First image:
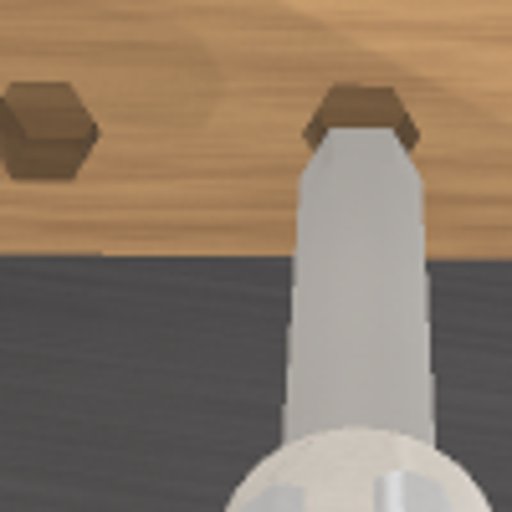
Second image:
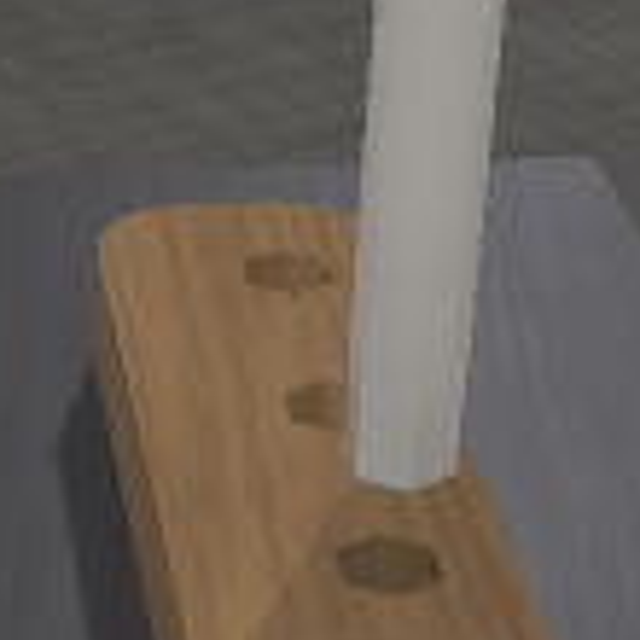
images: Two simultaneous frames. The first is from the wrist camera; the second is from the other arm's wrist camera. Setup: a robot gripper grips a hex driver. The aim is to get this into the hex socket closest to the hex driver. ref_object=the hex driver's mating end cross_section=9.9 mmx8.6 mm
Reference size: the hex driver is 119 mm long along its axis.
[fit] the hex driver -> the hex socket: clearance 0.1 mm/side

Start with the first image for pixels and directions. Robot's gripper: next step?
It's lined up and straight, so slide it straight in.
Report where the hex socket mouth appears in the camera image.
(361, 135)
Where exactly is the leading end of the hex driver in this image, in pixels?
(360, 175)
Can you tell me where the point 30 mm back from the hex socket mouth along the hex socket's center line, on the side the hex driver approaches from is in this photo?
(360, 260)
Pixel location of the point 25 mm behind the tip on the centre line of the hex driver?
(360, 286)
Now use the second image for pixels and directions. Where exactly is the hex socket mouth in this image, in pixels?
(388, 564)
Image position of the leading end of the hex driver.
(398, 465)
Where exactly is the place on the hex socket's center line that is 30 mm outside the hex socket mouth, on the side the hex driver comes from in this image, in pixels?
(416, 261)
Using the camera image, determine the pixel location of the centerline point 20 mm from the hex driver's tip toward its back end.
(417, 259)
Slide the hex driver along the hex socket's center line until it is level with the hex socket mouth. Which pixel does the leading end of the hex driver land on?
(389, 564)
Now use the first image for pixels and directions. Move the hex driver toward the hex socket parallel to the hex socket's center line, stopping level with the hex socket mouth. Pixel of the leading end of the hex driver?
(361, 136)
